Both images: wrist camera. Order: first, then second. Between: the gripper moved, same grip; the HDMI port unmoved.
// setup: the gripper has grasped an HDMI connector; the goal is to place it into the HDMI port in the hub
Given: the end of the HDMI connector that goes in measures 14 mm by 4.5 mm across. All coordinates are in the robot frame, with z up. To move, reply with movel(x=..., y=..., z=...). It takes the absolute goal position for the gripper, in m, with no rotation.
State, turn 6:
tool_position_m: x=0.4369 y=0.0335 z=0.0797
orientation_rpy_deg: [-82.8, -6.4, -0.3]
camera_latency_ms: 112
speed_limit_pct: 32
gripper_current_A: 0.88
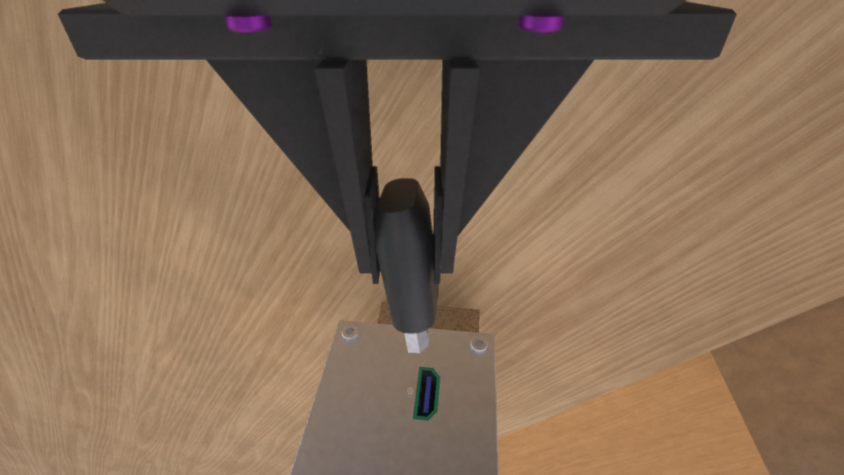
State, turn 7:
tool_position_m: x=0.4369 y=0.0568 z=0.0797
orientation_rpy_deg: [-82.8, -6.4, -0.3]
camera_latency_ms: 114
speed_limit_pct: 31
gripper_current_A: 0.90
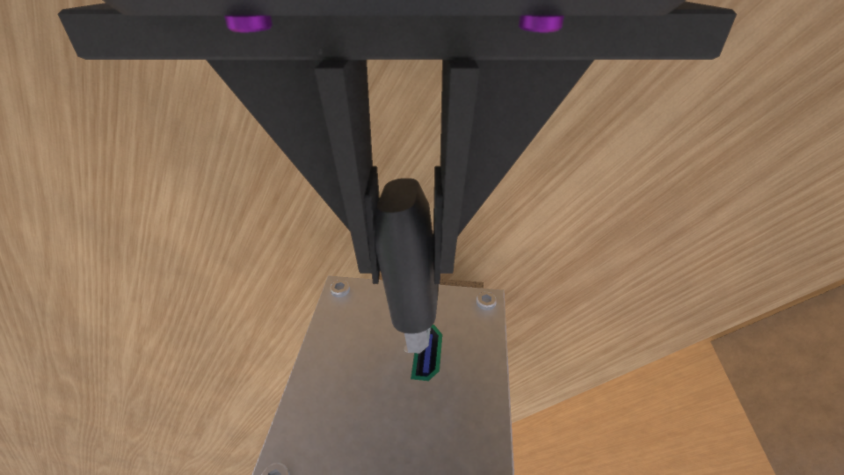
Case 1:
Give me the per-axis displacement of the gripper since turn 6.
x=0.0000 y=0.0233 z=0.0000
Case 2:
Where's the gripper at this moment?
x=0.4369 y=0.0568 z=0.0797
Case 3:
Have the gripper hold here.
movel(x=0.4369, y=0.0568, z=0.0797)
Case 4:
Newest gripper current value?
0.90 A
